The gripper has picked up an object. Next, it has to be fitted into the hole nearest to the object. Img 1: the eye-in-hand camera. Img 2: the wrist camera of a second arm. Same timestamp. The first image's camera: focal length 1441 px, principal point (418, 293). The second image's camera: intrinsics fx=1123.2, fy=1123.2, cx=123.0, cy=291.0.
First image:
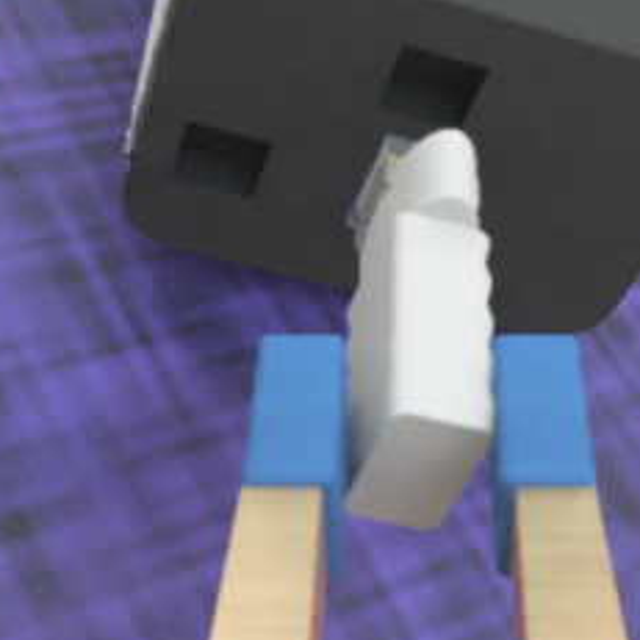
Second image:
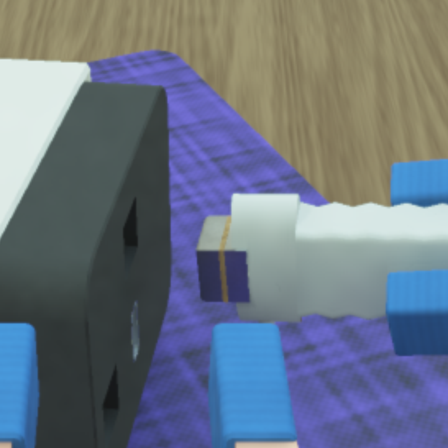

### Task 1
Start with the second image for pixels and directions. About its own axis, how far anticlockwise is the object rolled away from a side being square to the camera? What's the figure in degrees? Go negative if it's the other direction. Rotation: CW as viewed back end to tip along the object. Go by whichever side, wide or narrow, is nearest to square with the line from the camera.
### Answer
+34
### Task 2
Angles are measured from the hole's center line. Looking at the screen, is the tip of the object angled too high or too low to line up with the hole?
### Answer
Too low
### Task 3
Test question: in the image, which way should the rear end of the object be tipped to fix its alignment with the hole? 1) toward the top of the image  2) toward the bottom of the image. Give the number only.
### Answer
2
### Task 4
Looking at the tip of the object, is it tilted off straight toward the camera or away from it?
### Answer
Away
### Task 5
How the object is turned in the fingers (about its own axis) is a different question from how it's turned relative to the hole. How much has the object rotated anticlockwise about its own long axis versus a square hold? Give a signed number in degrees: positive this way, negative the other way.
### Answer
-20
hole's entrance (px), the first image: (431, 89)
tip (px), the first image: (416, 177)
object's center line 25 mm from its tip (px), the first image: (416, 310)
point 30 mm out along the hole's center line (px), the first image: (429, 247)
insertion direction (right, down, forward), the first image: [0.02, -0.77, 0.64]
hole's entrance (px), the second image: (130, 238)
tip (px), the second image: (203, 258)
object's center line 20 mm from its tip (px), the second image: (301, 260)
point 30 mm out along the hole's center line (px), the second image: (276, 249)
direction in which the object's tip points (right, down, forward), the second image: [-0.97, -0.03, 0.24]
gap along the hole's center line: 15 mm
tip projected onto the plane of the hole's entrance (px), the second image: (130, 252)
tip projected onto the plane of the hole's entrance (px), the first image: (418, 101)
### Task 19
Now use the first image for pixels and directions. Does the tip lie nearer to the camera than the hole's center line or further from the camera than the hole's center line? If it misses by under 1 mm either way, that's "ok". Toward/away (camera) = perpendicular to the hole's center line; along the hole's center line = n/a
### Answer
further
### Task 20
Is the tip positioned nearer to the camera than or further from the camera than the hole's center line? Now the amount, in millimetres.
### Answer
2 mm further
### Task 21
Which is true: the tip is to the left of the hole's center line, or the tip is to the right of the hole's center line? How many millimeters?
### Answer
2 mm left
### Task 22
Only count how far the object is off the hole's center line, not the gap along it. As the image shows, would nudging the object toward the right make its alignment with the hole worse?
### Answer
No
